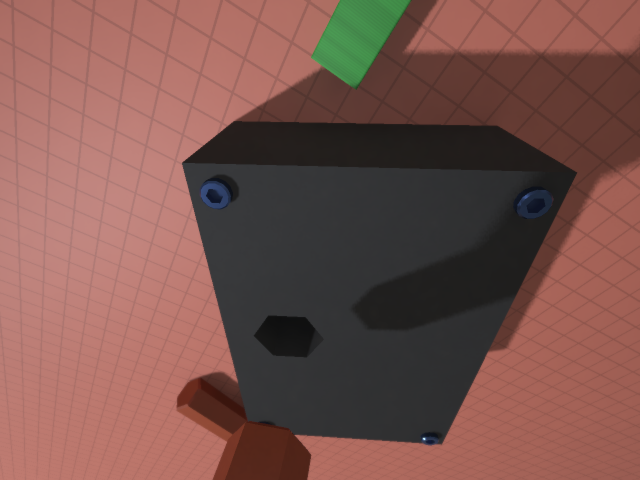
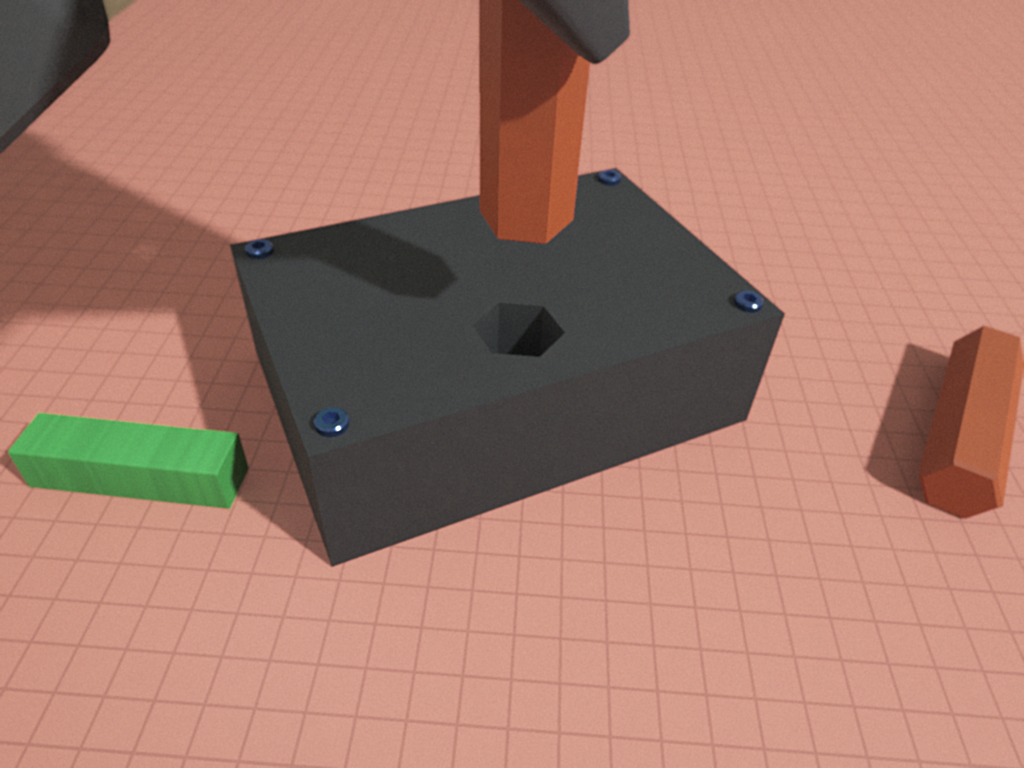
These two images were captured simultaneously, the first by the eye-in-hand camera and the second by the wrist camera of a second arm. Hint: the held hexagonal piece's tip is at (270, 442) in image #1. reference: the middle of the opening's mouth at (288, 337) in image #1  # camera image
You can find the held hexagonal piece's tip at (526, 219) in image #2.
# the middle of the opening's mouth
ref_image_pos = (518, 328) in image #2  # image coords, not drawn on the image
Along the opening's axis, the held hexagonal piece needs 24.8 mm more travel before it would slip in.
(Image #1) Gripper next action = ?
Tilt the held hexagonal piece's tail end 6 degrees right and 2 degrees to the far side, pivoting on its tip. Then guide it straight in.
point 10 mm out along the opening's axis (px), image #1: (282, 372)
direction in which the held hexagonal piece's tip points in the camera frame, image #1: [0.15, -0.51, 0.85]
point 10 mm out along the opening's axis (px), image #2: (521, 287)
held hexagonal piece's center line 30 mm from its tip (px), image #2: (534, 52)
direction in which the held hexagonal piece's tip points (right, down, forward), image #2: [-0.03, 0.65, 0.76]
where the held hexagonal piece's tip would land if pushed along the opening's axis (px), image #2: (519, 328)
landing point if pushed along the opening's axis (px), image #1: (288, 337)
